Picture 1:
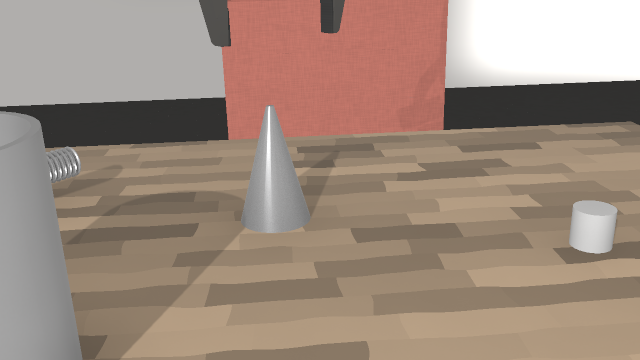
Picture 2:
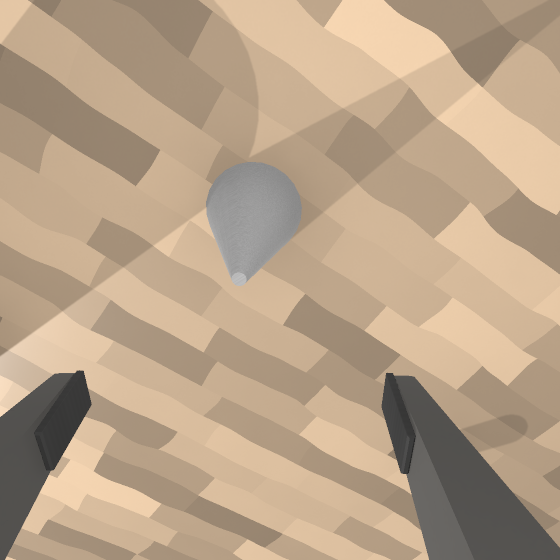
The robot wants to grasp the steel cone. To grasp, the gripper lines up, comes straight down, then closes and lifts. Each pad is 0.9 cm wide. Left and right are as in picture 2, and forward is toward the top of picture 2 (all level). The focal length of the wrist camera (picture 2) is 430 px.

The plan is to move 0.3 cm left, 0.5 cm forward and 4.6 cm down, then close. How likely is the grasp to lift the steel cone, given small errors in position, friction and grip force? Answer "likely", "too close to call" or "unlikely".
too close to call

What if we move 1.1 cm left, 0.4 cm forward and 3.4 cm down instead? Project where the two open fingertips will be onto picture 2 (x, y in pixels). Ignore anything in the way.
[95, 296] and [321, 298]

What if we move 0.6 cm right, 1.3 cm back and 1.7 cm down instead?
[145, 385] and [386, 387]
